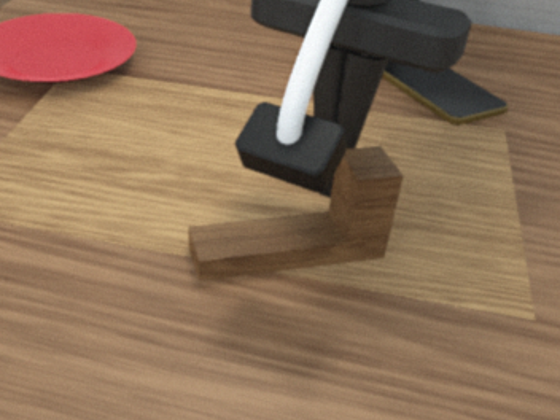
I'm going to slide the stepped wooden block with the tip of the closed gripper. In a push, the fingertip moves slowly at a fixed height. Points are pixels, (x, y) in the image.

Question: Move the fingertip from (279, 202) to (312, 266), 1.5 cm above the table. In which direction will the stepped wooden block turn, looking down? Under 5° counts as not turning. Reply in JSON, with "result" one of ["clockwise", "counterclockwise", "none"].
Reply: {"result": "counterclockwise"}
